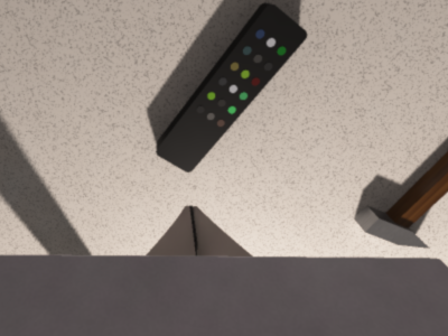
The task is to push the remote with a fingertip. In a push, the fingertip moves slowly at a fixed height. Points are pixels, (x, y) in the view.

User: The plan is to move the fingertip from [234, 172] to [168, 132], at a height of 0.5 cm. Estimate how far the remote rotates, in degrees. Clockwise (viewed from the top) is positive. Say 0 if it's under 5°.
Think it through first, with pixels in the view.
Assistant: In the view, it goes mostly left.
The center of mass is at [222, 96].
The push's line passes below the center of mass.
Pushing left, below the center of mass, turns it clockwise.
Answer: 27
